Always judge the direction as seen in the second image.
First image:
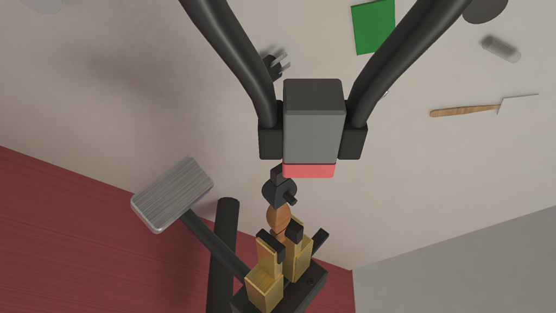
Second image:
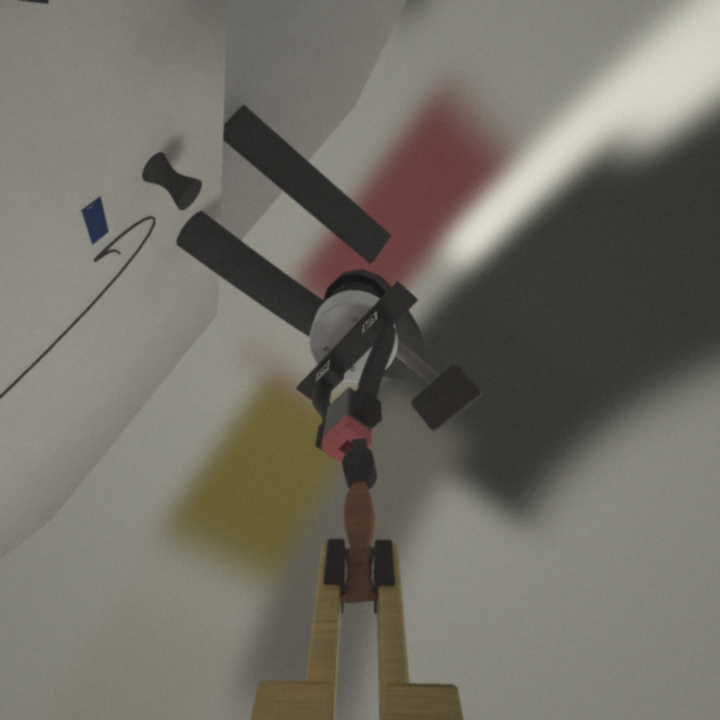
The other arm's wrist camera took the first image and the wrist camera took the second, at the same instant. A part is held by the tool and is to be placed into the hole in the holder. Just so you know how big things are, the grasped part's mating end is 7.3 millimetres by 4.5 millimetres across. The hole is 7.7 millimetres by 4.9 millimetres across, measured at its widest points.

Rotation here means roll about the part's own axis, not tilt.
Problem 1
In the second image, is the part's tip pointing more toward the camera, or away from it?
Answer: Away
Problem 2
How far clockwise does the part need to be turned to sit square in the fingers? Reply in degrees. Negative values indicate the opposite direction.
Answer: 11
